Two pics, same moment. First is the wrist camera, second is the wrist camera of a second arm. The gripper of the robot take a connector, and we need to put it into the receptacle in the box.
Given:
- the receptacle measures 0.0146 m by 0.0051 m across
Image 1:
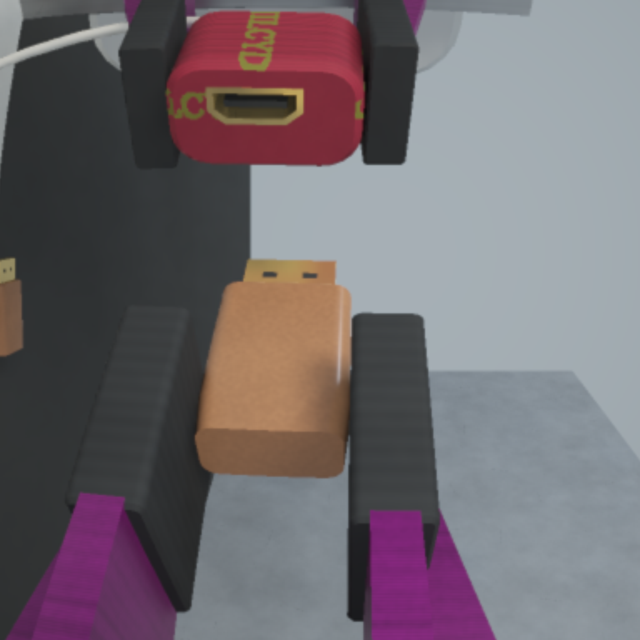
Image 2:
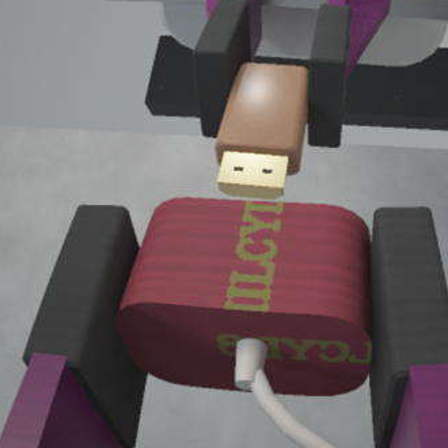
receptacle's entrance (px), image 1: (254, 106)
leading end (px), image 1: (292, 270)
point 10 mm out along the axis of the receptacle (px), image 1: (248, 138)
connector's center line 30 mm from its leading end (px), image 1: (275, 410)
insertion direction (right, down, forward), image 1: [-0.05, -0.69, 0.73]
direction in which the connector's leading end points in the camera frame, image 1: [-0.03, -0.57, 0.82]
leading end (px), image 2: (250, 192)
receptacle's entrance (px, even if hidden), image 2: (269, 234)
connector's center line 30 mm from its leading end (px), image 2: (270, 97)
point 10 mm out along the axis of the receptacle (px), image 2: (276, 191)
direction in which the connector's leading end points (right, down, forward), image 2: [-0.06, 0.73, -0.68]
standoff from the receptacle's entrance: 25.4 mm
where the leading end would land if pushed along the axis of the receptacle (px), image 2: (230, 287)
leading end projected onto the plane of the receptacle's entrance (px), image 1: (299, 174)

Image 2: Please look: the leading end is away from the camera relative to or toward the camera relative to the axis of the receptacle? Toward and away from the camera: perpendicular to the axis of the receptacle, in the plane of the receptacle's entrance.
away

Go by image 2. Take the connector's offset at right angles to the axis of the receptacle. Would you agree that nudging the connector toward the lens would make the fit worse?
No

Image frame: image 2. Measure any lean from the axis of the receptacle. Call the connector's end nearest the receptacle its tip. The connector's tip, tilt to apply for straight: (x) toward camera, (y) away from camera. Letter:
x

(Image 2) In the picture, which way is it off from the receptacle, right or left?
left

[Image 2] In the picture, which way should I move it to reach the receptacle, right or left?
right

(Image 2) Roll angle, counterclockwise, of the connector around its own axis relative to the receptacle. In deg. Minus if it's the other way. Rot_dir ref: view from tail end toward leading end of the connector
2

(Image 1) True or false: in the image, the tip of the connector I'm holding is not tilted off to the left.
True

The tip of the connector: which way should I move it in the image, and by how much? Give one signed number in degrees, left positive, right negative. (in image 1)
3°

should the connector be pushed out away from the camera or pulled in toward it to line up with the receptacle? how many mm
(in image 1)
pulled in toward the camera, 13.6 mm

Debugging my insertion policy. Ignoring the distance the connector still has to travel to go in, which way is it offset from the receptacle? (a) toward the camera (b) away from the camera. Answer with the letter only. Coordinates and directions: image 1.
b
